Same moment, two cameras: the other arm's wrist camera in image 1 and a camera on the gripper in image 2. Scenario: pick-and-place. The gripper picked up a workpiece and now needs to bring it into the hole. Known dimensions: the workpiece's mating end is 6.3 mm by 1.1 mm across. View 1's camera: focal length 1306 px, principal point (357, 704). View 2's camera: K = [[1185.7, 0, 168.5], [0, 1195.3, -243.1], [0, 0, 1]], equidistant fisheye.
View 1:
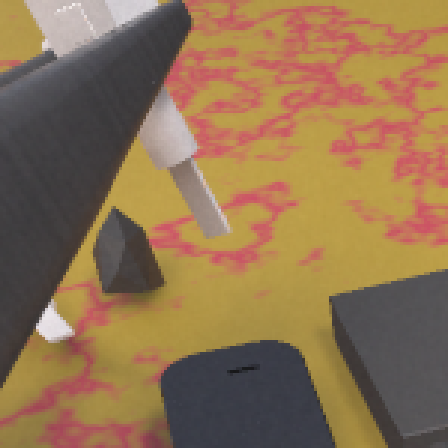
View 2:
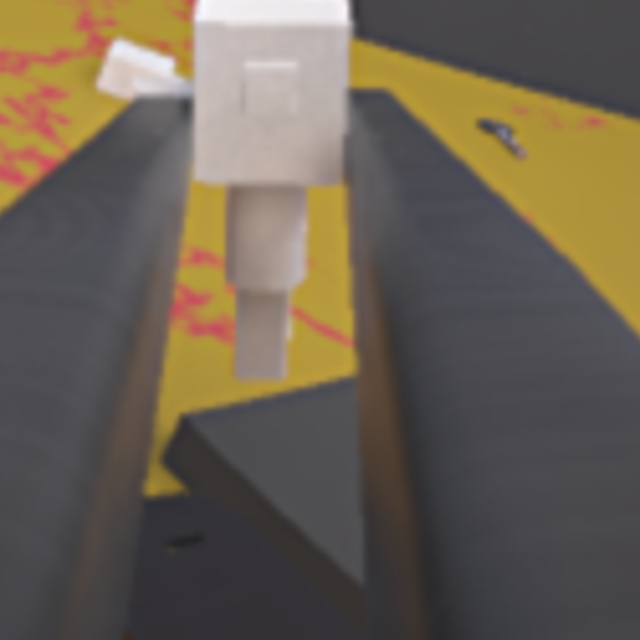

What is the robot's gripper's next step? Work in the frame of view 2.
Swing the workpiece's tail end 17.4° right and 9.9° farther from the camera, pivoting on its bottom. Twist it 40.7° counterclockwise, as seen from its tail end. Move the workpiece 0.9 mm right and 0.8 mm closer to the camera. Then slide it straight in.

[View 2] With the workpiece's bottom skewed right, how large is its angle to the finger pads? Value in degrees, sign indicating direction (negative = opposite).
0.0

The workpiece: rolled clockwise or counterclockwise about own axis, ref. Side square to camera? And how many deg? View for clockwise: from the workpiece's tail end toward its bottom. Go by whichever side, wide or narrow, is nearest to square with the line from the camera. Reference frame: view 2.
Can't tell exactly from this view: somewhere between 7.0° clockwise and 35.0° counterclockwise. I'd look again from closer, or from another side.
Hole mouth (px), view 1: (243, 369)
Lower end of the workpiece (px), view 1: (219, 234)
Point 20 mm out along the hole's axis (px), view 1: (226, 276)
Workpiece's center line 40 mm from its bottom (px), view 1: (98, 15)
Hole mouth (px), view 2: (185, 541)
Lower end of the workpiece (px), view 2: (259, 377)
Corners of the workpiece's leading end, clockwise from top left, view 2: (234, 373), (285, 374), (285, 380), (233, 378)
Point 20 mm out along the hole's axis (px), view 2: (242, 430)
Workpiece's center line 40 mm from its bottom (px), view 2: (270, 79)
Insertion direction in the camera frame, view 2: [-0.34, 0.94, 0.07]
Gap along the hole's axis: 27.6 mm
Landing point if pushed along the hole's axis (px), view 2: (181, 535)
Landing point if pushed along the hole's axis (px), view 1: (243, 366)
